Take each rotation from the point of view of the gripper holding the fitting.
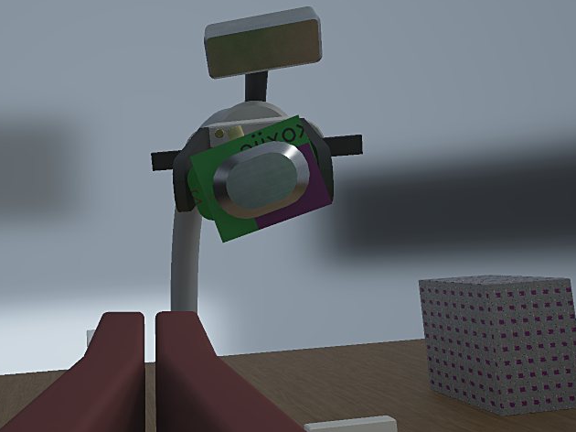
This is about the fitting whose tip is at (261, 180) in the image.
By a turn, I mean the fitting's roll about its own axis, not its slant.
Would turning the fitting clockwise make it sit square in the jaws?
no

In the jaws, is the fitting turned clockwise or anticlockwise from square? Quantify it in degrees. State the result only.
16.4° clockwise
